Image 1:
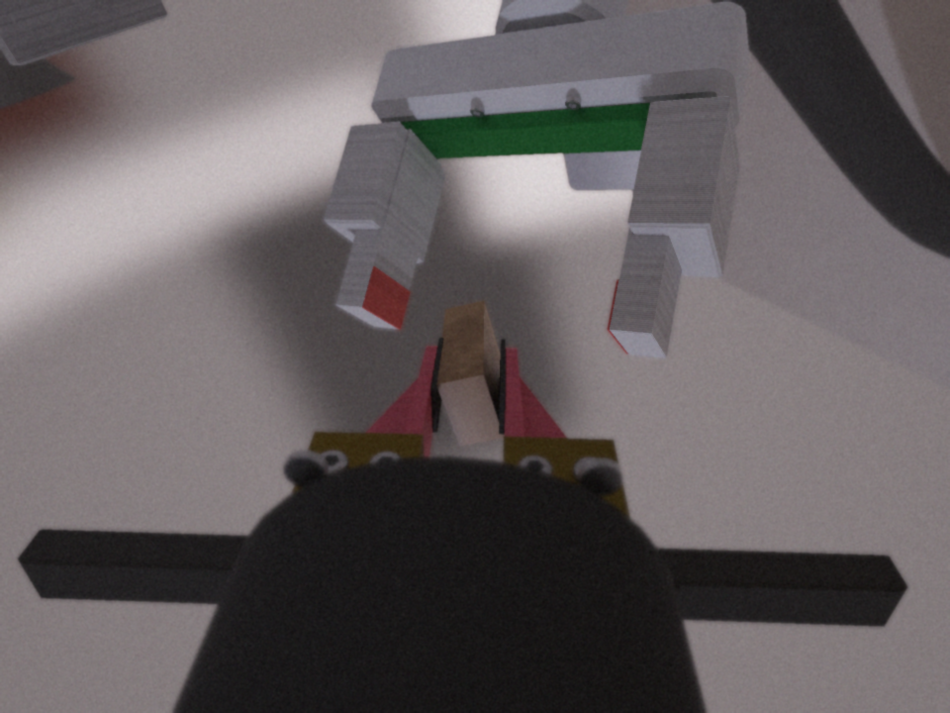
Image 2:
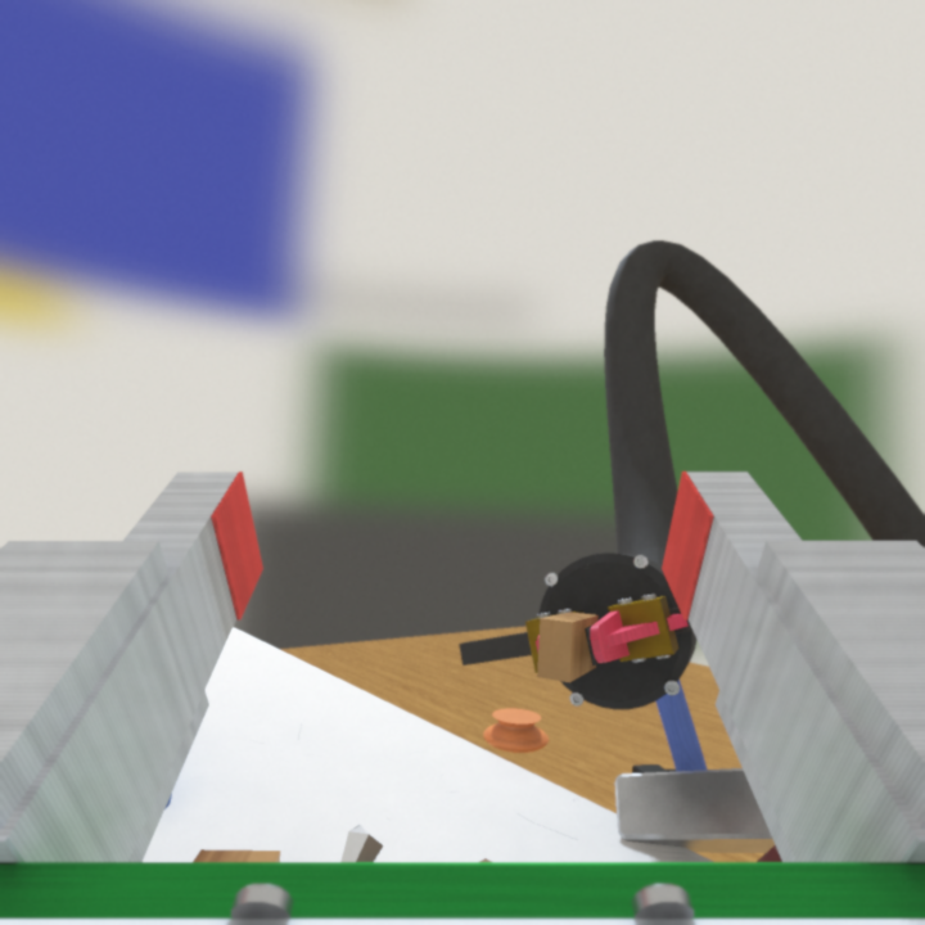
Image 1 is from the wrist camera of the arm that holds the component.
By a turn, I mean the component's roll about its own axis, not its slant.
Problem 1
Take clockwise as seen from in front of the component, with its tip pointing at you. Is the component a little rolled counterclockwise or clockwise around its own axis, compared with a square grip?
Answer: Clockwise

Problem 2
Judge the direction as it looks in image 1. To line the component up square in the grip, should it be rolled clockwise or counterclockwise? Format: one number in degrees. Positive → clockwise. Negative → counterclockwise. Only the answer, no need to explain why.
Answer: 15

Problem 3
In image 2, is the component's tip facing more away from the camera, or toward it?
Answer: Toward

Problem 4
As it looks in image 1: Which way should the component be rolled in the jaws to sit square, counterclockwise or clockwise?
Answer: Clockwise
